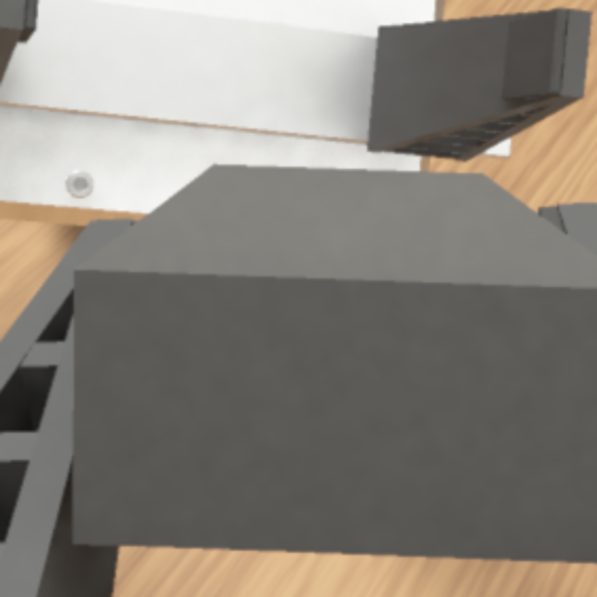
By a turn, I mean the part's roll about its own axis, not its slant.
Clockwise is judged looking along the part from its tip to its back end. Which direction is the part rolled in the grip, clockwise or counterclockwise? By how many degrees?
counterclockwise, 4.0°
